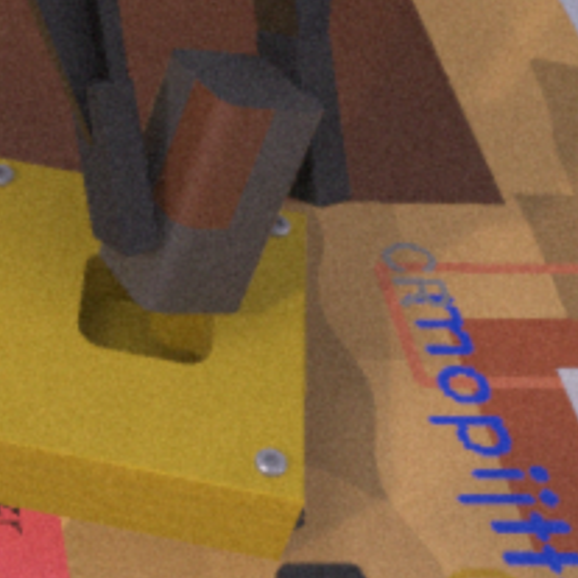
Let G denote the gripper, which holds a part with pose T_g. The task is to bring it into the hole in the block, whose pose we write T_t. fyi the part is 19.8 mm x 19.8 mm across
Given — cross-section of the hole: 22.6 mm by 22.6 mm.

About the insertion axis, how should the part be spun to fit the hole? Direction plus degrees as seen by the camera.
CW 28.1°
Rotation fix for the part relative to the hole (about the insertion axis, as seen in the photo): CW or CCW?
CW
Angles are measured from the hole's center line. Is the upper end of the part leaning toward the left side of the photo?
No
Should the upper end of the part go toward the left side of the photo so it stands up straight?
Yes
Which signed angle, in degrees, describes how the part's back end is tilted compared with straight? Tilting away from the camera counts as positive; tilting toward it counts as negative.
+18.4°
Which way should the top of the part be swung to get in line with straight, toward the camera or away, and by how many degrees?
Toward the camera, 18.4°
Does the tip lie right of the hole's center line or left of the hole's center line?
Right
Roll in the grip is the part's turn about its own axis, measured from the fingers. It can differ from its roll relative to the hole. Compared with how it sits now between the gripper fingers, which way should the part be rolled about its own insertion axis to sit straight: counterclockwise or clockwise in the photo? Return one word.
clockwise
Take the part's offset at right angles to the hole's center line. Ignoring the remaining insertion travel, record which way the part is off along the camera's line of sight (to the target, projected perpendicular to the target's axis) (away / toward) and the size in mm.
Away, 3 mm
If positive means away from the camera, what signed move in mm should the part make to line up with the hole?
-3 mm
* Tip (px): (168, 279)
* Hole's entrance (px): (147, 305)
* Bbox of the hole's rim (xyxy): [74, 246, 217, 369]
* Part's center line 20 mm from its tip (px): (208, 177)
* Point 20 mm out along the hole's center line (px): (170, 224)
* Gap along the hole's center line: 5 mm
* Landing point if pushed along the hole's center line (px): (162, 298)
